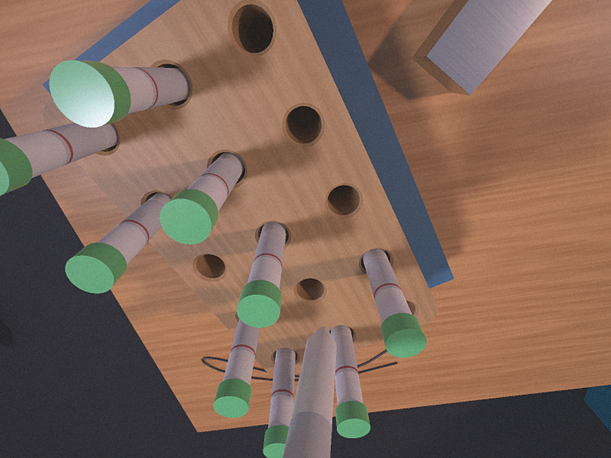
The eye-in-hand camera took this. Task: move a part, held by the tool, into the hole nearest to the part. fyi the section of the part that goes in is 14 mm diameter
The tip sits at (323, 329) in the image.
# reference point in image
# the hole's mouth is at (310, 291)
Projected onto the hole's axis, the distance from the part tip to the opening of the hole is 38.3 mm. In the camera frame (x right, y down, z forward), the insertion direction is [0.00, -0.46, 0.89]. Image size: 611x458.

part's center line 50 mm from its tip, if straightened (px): (330, 435)
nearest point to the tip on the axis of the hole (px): (311, 339)
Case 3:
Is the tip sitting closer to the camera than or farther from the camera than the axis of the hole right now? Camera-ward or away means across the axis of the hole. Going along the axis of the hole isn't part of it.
closer
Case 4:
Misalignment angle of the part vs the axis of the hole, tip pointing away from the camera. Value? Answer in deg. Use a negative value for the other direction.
10
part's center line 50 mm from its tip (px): (311, 417)
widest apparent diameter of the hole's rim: 28 px
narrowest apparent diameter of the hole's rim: 22 px
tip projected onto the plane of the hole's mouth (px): (320, 282)
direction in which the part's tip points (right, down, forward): [0.14, -0.30, 0.94]
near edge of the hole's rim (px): (309, 279)
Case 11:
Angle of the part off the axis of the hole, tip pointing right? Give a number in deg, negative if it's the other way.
7
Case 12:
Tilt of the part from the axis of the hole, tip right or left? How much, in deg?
right, 7°
